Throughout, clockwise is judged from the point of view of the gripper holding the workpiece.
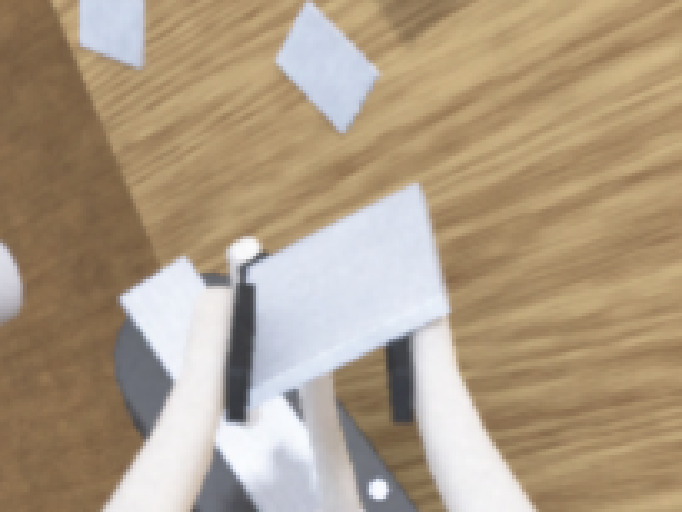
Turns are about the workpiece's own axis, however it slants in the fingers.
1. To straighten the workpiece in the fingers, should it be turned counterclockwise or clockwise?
clockwise

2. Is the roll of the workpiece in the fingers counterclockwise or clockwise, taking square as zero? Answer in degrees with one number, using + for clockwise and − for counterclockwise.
-28
